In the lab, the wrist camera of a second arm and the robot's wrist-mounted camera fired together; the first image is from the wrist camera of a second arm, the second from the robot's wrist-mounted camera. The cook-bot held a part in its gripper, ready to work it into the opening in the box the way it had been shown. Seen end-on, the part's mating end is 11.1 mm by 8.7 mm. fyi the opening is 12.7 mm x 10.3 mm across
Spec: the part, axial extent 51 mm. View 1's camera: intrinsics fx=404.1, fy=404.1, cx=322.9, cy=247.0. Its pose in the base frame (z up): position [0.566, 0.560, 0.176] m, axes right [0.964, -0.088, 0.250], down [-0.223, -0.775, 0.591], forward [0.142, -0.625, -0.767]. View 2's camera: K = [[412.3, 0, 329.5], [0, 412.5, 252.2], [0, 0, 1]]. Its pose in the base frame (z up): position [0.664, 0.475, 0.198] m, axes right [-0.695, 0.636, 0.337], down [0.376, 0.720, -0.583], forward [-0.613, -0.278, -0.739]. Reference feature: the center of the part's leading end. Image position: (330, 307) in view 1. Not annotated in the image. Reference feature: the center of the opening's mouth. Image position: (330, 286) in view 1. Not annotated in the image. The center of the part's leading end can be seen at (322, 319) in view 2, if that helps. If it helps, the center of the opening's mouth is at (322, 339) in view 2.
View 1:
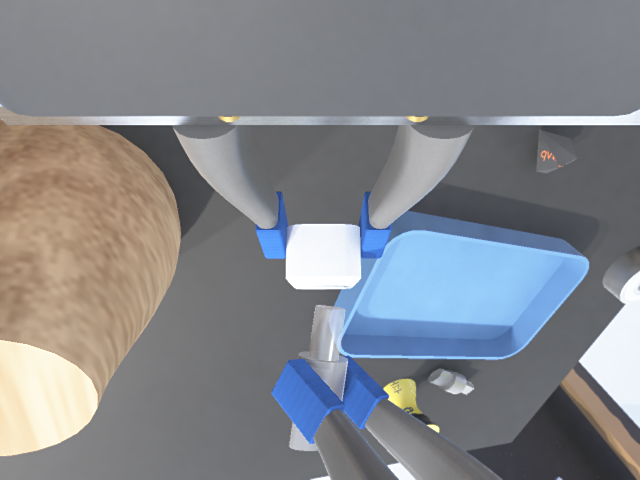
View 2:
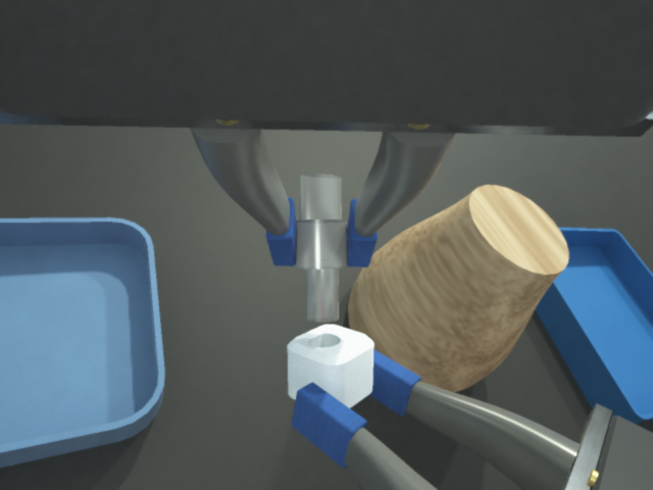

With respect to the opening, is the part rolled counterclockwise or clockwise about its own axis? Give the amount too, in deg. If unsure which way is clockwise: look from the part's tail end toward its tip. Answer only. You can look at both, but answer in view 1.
Clockwise, 21°

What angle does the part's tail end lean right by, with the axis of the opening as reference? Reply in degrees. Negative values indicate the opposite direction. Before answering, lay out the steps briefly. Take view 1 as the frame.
Tip at (330, 307)
50 mm back along its center line: (310, 444)
If it were straight, that would be at (331, 454)
The difference has a component of 20.9 px left
At about 2.83 px/mm, that's 20.9 / 2.83 = 7.4 mm
Its tail end leans asin(7.4 / 50) = 9° that way, so its tip points right
=> -9

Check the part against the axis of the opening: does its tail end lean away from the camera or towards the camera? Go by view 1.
Away
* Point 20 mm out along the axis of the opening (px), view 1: (330, 342)
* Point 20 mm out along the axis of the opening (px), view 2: (322, 285)
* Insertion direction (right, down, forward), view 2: [0.00, 0.98, 0.20]
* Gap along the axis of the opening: 7.5 mm
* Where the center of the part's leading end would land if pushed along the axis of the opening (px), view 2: (322, 339)
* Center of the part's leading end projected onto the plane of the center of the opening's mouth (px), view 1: (330, 286)
